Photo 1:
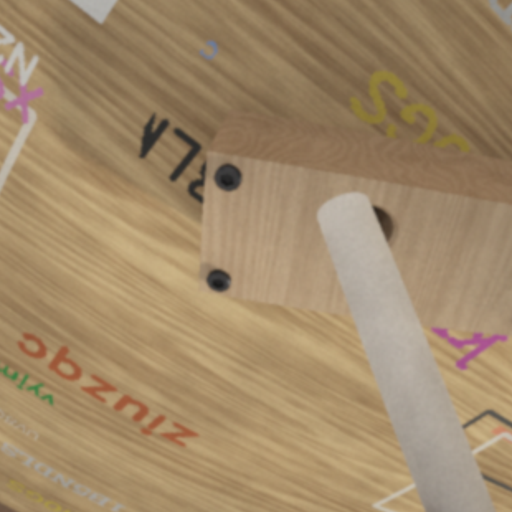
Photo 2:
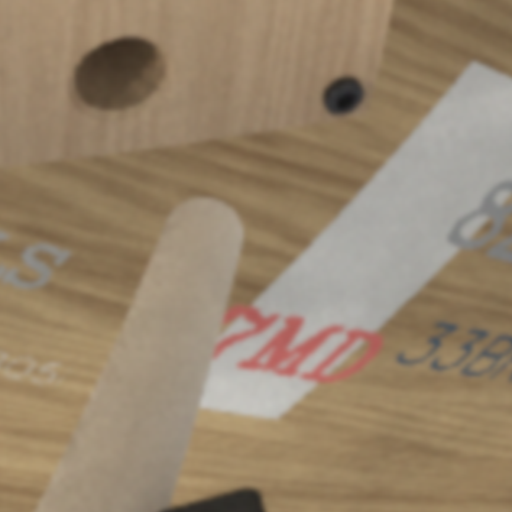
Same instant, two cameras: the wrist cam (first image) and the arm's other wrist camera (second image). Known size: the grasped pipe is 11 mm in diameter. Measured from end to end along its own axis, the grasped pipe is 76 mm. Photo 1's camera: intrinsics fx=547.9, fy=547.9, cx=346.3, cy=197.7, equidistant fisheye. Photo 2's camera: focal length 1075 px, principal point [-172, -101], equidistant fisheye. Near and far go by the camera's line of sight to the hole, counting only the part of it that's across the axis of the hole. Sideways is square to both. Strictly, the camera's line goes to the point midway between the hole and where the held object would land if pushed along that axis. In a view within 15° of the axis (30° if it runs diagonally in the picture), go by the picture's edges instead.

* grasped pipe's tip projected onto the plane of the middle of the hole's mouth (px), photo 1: [343, 170]
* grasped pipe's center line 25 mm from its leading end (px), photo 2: [174, 322]
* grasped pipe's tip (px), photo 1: [343, 208]
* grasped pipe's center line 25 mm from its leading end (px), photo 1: [386, 321]
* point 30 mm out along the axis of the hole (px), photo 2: [175, 242]
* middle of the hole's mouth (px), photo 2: [122, 80]
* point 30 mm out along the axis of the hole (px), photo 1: [371, 313]

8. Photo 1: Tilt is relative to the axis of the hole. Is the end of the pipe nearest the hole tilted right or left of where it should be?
left

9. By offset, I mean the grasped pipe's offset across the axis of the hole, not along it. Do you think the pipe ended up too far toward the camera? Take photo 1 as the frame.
Yes

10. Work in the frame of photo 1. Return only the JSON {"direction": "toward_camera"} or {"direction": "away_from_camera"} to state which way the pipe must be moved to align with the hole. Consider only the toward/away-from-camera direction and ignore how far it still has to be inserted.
{"direction": "away_from_camera"}
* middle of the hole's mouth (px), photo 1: [366, 231]
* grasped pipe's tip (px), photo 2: [203, 234]

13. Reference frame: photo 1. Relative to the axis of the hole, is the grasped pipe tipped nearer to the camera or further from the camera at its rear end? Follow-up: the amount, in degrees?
29.6° further

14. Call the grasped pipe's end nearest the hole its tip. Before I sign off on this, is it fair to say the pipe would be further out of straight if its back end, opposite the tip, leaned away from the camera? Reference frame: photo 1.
Yes
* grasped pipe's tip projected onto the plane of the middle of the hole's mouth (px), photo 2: [174, 149]

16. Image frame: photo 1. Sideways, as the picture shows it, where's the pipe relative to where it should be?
Too far left
